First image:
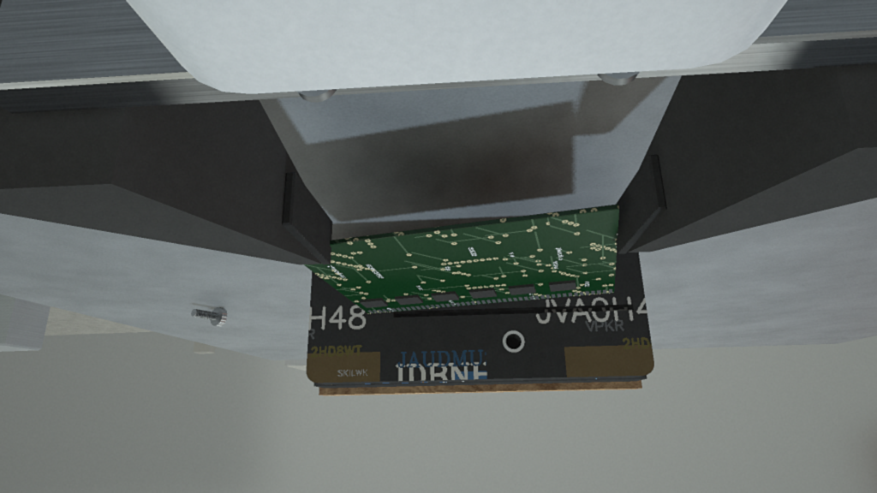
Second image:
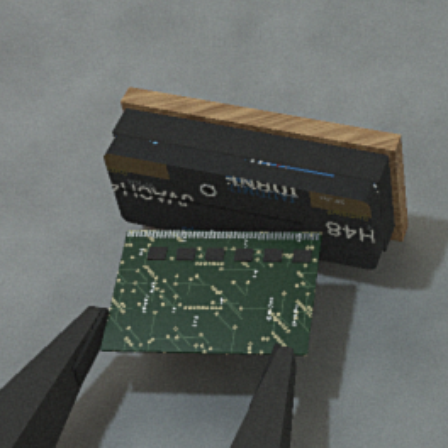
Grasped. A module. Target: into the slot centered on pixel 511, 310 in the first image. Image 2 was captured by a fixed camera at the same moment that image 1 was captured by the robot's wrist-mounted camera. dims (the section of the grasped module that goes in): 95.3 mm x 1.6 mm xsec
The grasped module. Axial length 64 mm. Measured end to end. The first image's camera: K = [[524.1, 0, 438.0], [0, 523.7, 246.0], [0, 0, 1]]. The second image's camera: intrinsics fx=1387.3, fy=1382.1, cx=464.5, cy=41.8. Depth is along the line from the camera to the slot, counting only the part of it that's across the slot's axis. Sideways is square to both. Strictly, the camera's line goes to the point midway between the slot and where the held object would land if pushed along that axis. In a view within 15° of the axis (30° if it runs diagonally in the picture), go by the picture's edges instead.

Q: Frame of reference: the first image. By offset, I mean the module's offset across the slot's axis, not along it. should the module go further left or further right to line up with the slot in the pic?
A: further right
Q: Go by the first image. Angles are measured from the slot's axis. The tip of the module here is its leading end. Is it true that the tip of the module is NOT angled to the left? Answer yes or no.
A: yes
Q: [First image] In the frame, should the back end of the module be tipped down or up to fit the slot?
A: down
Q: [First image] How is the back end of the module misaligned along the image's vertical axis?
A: Tilted up
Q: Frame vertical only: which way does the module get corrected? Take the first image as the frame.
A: Toward the bottom
